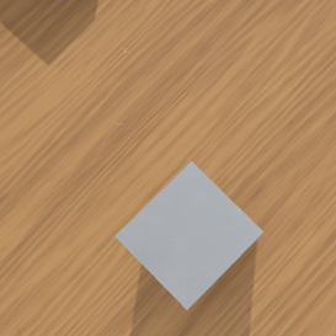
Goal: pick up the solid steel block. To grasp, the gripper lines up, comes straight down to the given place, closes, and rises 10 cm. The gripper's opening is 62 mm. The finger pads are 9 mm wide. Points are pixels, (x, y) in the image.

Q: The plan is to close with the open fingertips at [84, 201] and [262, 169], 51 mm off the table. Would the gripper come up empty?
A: Yes.
